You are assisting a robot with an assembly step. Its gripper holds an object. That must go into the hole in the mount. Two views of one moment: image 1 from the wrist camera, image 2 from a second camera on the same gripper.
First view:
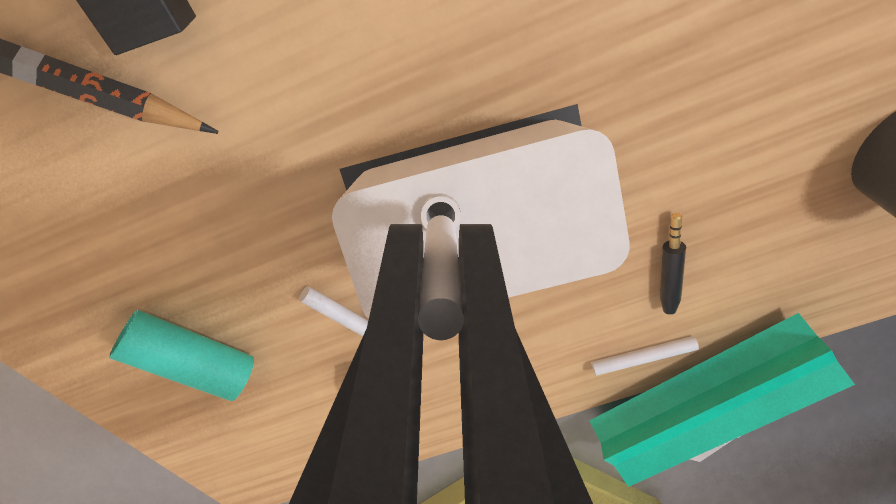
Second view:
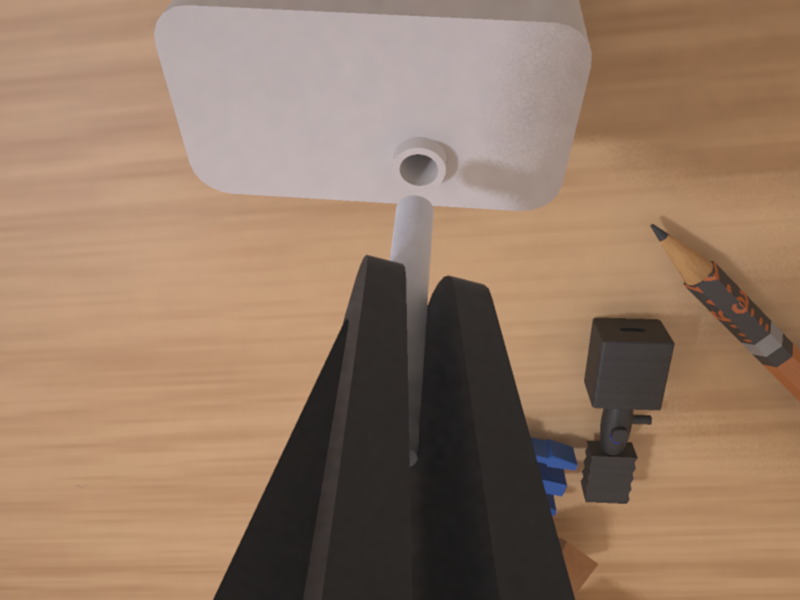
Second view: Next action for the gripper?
It's lined up and straight, so push it straight in.
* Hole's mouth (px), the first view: (440, 216)
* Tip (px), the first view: (440, 229)
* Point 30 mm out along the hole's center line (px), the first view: (441, 258)
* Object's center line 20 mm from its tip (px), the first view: (440, 261)
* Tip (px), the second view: (414, 210)
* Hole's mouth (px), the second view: (418, 170)
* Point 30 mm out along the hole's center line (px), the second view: (404, 303)
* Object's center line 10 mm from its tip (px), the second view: (410, 254)
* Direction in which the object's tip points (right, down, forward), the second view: [0.07, -0.74, 0.67]
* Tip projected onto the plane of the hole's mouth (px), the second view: (419, 169)
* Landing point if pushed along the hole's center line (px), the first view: (440, 216)
